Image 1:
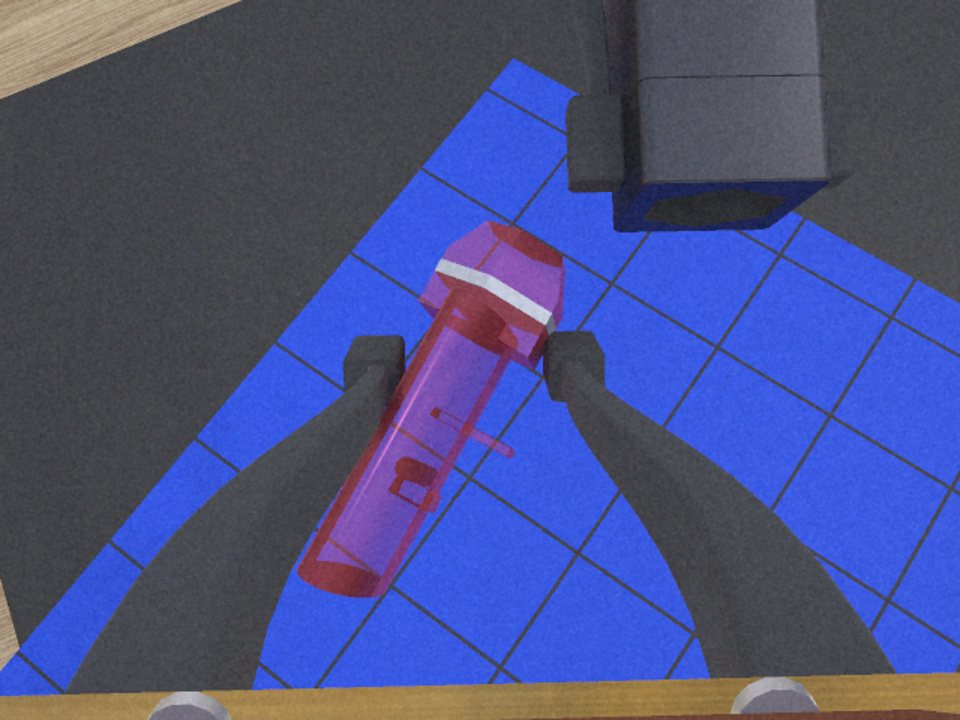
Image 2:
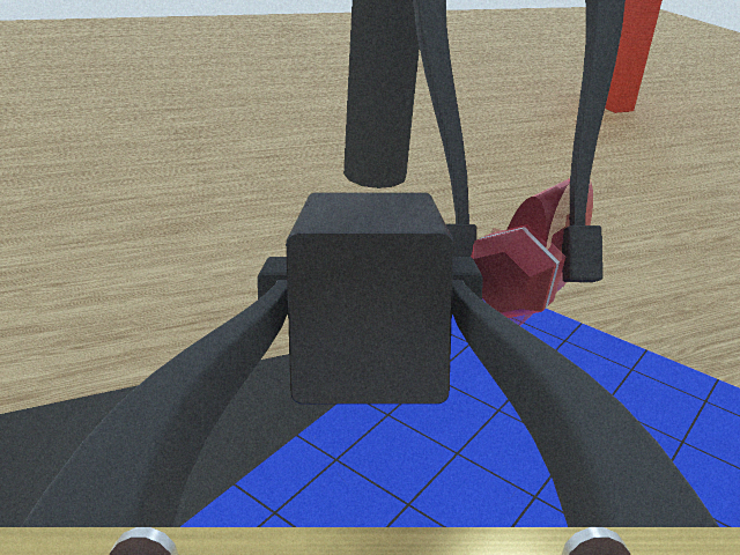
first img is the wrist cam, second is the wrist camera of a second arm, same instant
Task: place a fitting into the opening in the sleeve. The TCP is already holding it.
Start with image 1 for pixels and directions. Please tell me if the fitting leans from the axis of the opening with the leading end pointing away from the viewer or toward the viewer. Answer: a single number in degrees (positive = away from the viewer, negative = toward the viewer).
+6

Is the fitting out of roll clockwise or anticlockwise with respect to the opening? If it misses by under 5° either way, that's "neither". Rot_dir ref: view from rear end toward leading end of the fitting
anticlockwise

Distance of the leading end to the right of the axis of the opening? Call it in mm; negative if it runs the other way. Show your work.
Leading end at [527, 245], opening at [712, 208]
Gap along the axis ≈ 4.2 mm
Pushed straight in, it lands at [526, 222]
Its miss has a component of 186.6 px to the left
Scale that way ≈ 5.73 px/mm
Offset = 186.6 / 5.73 = 32.6 mm
So: -32.6

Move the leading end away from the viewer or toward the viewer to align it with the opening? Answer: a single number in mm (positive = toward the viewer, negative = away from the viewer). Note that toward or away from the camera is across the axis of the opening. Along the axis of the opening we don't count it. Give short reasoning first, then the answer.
Image 1: leading end at [527, 245], opening at [712, 208]
Image 2: leading end at [497, 283], opening at [369, 260]
Let g be the gap along the axis, d the offset away from image 1's camera, and s the offset to the right in image 1
s ≈ -32.6 mm
In image 1 it looks 3.7 mm out along the axis: 0.97 g + 0.24 d + 0.02 s = 3.7
In image 2 it looks -5.8 mm out along the axis: 0.25 g - 0.96 d + 0.16 s = -5.8
Solving: g = 4.1 mm, d = 1.7 mm
So: +1.7

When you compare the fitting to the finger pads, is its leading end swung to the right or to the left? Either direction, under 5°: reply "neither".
right

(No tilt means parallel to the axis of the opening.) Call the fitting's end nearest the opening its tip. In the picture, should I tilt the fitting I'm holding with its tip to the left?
Yes

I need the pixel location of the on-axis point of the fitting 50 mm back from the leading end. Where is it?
[392, 492]

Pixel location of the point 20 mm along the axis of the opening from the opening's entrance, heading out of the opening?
[718, 323]

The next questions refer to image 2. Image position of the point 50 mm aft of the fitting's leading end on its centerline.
[553, 243]

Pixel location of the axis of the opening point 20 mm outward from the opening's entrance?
[369, 242]

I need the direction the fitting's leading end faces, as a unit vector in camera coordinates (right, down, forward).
[-0.50, 0.24, -0.83]

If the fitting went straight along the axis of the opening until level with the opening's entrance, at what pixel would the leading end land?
[499, 288]
